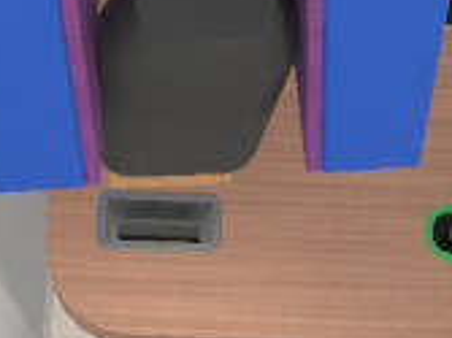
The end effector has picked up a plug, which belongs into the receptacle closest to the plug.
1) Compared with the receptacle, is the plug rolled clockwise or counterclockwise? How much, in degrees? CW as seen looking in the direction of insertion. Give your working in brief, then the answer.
Across its lower end, its midline runs from (109, 166) to (229, 161)
Matched to the receptacle, that would run from (109, 160) to (229, 166)
So it's rolled about 5° counterclockwise
So: 5° counterclockwise
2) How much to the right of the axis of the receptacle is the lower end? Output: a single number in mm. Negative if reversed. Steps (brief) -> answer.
Lower end at (169, 163), receptacle at (159, 221)
Gap along the axis ≈ 28.8 mm
Pushed straight in, it lands at (168, 217)
Its miss has a component of 9.2 px right
Scale that way ≈ 8.69 px/mm
Offset = 9.2 / 8.69 = 1.1 mm
So: +1.1
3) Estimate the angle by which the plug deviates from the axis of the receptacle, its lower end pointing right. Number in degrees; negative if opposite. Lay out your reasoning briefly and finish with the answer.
Lower end at (169, 163)
50 mm back along its center line: (203, 17)
If it were straight, that would be at (172, 19)
The difference has a component of 31.0 px right
At about 13.56 px/mm, that's 31.0 / 13.56 = 2.3 mm
Its upper end leans asin(2.3 / 50) = 3° that way, so its lower end points left
So: -3
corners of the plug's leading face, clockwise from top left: (108, 144), (227, 139), (230, 183), (110, 188)
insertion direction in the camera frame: [0.02, 0.33, 0.95]
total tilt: 3°
